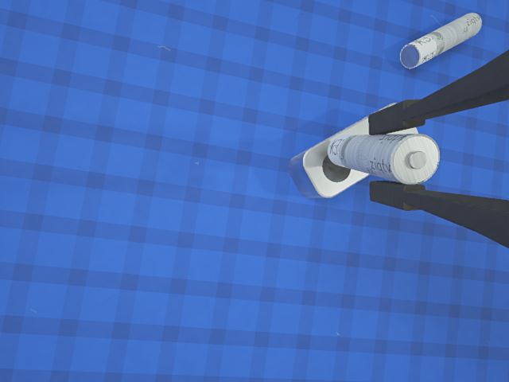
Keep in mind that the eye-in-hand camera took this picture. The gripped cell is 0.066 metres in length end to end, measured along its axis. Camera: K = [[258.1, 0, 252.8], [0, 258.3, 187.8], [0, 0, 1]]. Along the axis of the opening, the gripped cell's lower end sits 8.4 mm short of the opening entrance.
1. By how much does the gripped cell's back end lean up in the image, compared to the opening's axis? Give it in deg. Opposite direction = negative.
-11.2
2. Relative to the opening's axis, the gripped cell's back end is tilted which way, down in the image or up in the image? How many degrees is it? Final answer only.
Down, 11.2 degrees
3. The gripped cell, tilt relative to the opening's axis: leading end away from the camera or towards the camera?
Away
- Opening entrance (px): [336, 167]
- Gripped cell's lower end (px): [342, 150]
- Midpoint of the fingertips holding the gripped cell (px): [377, 158]
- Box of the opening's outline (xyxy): [322, 151, 350, 182]
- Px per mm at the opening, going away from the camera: 1.5
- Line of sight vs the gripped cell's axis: 22.7 degrees
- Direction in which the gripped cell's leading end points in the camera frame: [-0.06, -0.19, 0.98]
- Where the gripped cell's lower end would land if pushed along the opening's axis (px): [335, 153]
